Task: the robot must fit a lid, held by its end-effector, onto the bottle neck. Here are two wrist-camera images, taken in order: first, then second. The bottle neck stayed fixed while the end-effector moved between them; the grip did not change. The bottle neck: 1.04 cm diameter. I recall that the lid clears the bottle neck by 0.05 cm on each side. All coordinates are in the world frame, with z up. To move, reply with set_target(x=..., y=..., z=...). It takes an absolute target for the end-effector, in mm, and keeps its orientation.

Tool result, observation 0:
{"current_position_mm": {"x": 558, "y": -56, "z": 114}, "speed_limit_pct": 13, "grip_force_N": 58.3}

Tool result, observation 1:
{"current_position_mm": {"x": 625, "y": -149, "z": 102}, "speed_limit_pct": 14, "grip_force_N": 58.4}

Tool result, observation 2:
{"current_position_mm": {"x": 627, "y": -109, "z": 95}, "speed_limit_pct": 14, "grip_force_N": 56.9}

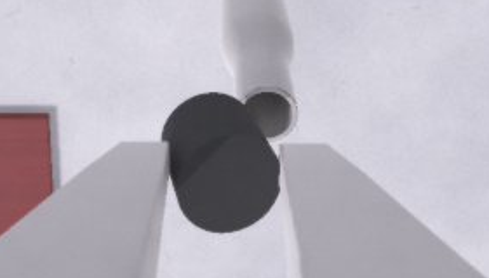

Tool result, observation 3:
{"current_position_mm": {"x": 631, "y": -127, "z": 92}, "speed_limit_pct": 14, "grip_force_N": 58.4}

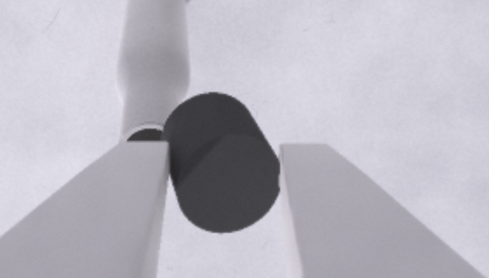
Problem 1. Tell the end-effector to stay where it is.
set_target(x=631, y=-127, z=92)

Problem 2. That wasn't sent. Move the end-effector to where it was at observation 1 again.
set_target(x=625, y=-149, z=102)

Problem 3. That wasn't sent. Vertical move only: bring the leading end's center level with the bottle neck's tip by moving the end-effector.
set_target(x=631, y=-127, z=88)
